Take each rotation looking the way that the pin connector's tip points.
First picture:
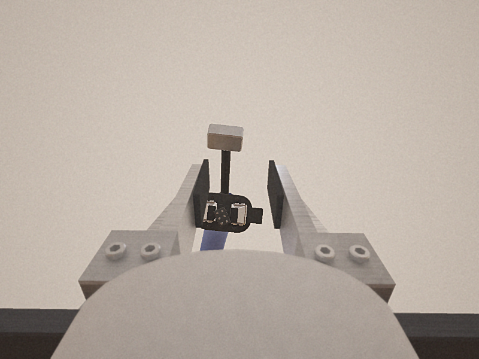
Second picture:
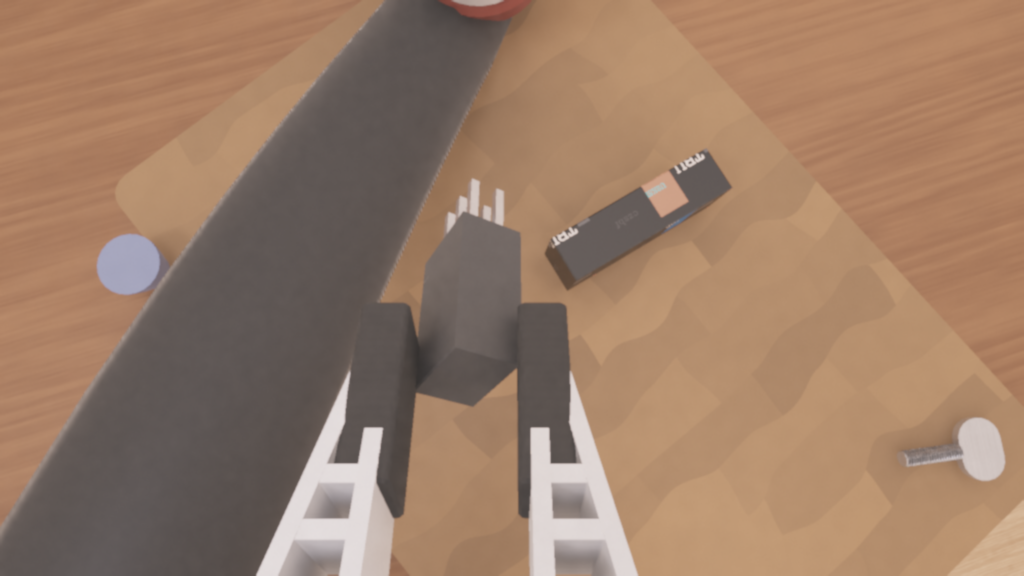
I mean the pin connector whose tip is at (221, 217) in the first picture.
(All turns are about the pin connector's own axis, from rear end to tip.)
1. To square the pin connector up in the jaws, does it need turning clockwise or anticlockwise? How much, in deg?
29.3° anticlockwise
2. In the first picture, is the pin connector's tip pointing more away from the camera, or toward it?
toward
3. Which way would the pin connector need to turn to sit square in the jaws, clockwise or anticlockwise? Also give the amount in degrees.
29.3° anticlockwise
